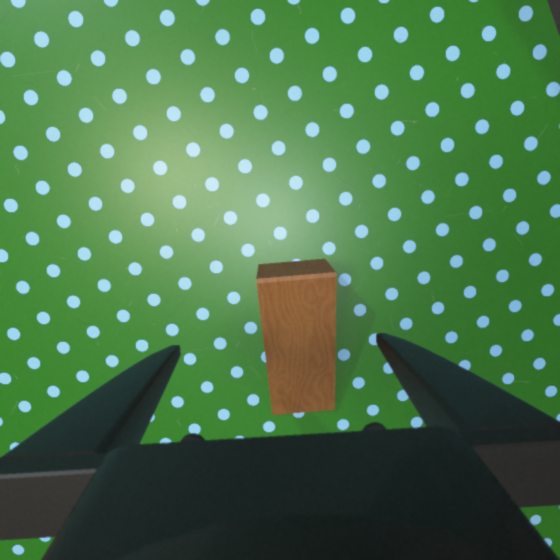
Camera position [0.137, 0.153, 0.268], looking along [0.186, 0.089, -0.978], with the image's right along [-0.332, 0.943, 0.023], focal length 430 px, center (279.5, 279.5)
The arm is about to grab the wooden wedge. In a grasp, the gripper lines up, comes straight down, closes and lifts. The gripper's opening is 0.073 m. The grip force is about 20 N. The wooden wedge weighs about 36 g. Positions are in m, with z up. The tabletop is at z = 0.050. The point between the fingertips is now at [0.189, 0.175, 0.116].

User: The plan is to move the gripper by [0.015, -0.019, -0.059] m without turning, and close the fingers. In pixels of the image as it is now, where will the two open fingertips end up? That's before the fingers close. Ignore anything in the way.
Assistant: [159, 322] and [302, 314]

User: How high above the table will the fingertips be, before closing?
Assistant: 0.007 m

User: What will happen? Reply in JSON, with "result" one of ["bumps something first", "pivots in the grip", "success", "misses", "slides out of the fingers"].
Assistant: {"result": "bumps something first"}

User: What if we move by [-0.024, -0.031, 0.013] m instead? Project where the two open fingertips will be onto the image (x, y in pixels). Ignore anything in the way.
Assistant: [101, 269] and [325, 257]

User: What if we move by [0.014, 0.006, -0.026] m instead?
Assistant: [195, 360] and [361, 351]

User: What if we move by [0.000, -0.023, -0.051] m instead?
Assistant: [156, 296] and [306, 288]

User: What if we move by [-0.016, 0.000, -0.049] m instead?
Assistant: [210, 283] and [363, 274]

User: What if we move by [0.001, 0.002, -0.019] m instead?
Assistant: [192, 338] and [368, 327]
